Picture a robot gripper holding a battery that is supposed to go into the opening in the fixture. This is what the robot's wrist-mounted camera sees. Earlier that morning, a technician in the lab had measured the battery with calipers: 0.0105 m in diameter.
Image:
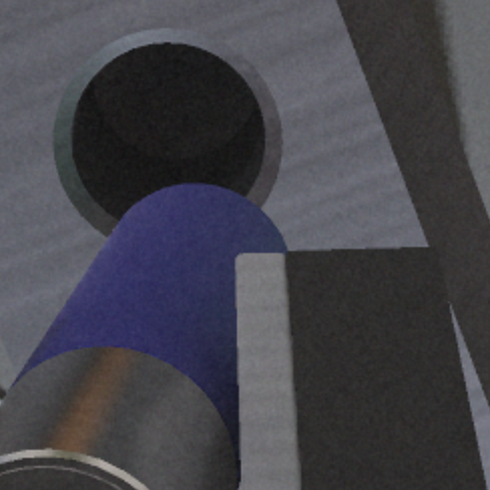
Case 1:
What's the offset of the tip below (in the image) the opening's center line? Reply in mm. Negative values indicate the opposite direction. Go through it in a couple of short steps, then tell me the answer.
Tip at [198, 276], opening at [167, 142]
Gap along the axis ≈ 21.5 mm
Pushed straight in, it lands at [202, 190]
Its miss has a component of 47.7 px toward the bottom of the picture
Scale that way ≈ 15.34 px/mm
Offset = 47.7 / 15.34 = 3.1 mm
Answer: +3.1
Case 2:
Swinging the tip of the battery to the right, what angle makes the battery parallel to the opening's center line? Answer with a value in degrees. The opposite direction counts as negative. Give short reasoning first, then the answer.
Tip at [198, 276]
30 mm back along its center line: [112, 463]
If it were straight, that would be at [189, 464]
The difference has a component of 76.2 px to the left
At about 24.28 px/mm, that's 76.2 / 24.28 = 3.1 mm
Its tail end leans asin(3.1 / 30) = 6° that way, so its tip points to the right
Answer: -6
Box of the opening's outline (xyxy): [69, 45, 265, 238]
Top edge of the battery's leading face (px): [198, 185]
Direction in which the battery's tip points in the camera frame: [0.14, -0.09, 0.99]
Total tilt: 6 deg
